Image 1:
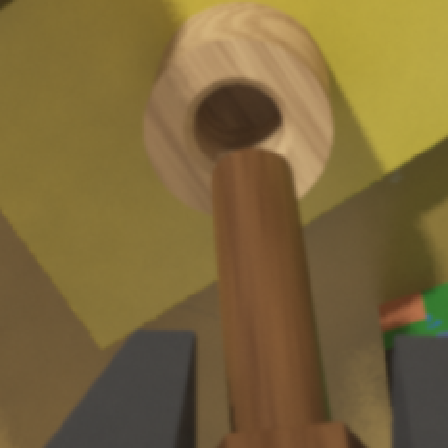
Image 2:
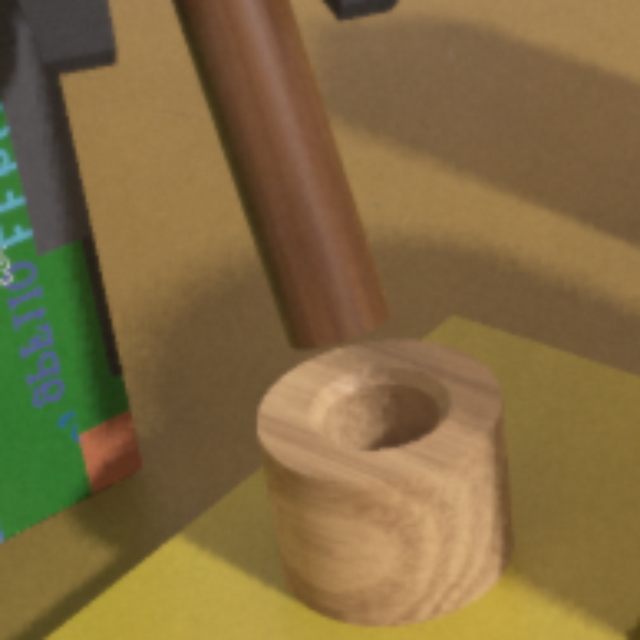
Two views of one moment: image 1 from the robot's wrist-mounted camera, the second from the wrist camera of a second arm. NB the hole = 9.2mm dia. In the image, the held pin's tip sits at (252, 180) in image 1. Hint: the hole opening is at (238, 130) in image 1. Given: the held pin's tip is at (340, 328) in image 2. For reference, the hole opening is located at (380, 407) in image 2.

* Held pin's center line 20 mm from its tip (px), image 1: (270, 339)
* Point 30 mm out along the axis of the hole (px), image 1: (224, 258)
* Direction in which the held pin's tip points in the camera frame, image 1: [-0.09, -0.50, 0.86]
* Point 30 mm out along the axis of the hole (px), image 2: (335, 58)
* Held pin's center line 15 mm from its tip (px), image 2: (279, 144)
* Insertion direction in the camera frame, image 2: [0.02, 0.84, 0.54]
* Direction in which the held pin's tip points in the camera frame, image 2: [0.26, 0.92, 0.29]
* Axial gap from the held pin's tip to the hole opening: 6.2 mm
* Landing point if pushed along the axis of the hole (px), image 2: (349, 394)
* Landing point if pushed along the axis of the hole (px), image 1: (254, 157)
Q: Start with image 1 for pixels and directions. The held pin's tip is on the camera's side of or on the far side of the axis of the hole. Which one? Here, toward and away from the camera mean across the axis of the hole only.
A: Far side
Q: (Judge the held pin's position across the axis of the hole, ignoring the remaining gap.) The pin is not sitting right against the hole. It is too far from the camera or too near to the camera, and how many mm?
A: Too far from the camera, by 2.7 mm.
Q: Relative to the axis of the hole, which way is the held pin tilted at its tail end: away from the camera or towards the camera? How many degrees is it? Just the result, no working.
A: 19.3° away
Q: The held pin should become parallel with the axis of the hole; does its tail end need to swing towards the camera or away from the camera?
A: Towards
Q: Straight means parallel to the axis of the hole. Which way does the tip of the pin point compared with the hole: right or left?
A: Left
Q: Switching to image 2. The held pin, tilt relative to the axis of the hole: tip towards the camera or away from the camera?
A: Towards
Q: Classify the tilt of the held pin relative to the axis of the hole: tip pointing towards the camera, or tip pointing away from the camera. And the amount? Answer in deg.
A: 18.0° towards
